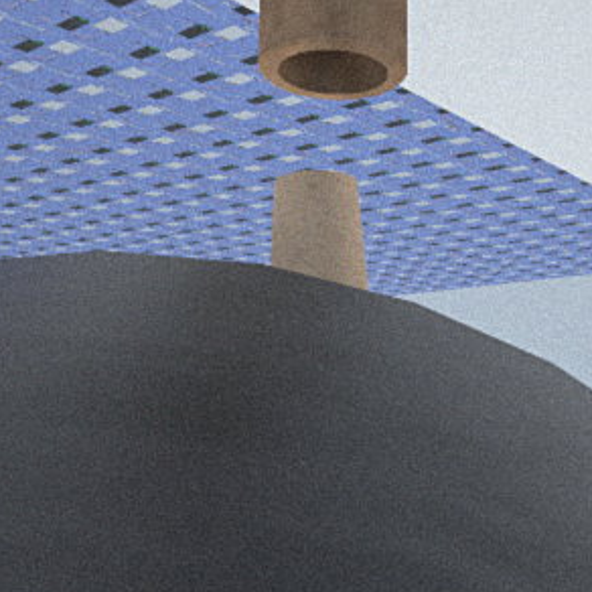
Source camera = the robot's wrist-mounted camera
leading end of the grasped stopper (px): (316, 182)
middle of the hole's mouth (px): (333, 73)
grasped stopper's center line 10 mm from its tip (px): (318, 263)
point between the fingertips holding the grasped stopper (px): (325, 361)
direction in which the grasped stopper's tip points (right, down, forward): [-0.04, -0.99, 0.12]
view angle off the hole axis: 67 deg
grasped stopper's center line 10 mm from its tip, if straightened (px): (315, 264)
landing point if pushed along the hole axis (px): (317, 87)

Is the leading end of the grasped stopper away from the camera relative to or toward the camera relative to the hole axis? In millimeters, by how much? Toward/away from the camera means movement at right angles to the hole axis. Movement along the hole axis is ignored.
away, 4.4 mm

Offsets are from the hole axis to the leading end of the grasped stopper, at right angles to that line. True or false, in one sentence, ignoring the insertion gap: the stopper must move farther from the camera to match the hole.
False, it must not move farther from the camera.

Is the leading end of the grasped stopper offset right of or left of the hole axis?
left

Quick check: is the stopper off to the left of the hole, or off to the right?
It's off to the left.

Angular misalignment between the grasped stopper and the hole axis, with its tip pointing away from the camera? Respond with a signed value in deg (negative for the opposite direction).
1

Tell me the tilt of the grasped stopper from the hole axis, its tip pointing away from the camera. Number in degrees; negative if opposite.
1
